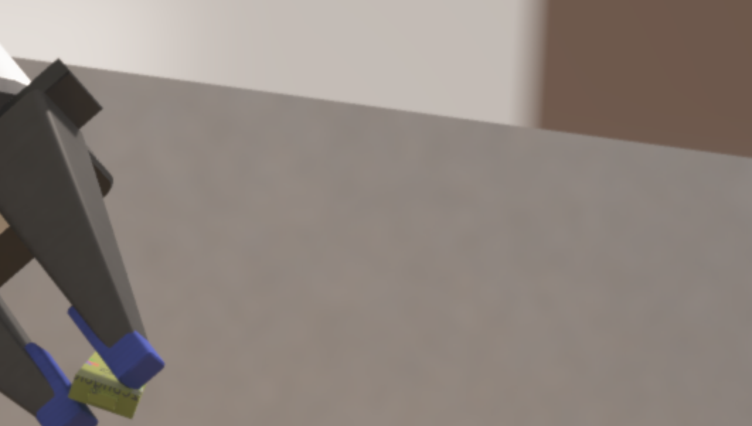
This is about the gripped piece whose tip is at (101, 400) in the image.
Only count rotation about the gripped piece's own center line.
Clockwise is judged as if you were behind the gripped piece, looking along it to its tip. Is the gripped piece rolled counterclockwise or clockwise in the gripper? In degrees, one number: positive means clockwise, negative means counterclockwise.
30
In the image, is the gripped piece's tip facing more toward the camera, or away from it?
toward
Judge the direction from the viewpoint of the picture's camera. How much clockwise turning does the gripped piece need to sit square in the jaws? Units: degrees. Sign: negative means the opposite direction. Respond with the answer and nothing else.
30
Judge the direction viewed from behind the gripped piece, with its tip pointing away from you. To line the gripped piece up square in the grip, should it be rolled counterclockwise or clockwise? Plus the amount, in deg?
30° counterclockwise
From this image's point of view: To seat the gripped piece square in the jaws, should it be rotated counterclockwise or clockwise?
clockwise
